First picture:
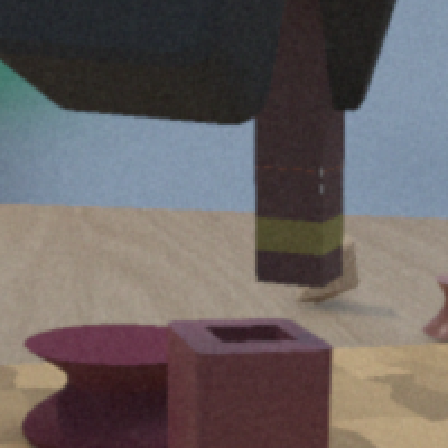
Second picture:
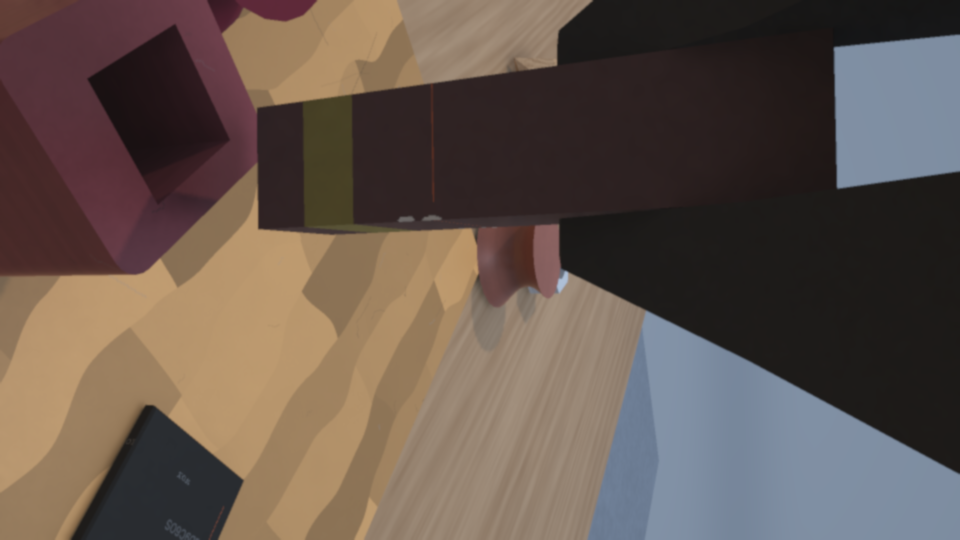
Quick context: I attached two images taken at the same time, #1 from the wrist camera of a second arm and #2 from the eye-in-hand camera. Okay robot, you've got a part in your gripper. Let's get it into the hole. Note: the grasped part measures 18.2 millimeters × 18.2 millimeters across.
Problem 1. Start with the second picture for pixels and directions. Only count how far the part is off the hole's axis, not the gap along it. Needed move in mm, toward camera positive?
11.5 mm
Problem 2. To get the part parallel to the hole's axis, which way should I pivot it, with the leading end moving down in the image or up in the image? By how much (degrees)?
up, 1°
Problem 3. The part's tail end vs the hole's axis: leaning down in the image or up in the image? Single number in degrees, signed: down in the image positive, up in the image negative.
-1
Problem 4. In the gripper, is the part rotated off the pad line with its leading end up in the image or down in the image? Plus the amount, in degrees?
0°
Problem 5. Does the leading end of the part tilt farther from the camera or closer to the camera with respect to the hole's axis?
farther
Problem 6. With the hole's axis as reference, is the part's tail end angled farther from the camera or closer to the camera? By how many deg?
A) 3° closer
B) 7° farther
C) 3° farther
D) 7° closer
A
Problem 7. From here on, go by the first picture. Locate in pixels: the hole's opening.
x=250, y=333
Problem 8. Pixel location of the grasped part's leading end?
x=300, y=278
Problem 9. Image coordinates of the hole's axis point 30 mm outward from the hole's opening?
x=251, y=217
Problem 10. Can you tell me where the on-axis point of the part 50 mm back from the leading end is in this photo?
x=300, y=84
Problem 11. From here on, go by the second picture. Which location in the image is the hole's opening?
x=166, y=112
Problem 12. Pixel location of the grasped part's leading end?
x=296, y=175
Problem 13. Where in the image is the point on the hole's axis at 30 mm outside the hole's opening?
x=337, y=92
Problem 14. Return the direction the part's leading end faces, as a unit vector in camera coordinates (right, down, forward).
[-0.90, 0.02, 0.43]
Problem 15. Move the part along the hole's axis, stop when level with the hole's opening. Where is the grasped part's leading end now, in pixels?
x=229, y=180
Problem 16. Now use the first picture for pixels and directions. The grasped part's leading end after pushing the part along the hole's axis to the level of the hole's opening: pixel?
x=299, y=327
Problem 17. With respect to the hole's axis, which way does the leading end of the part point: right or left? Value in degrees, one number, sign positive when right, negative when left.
1
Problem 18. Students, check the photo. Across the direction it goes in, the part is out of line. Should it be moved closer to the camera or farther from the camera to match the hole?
Closer
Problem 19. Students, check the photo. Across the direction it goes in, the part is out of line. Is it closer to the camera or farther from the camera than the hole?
Farther
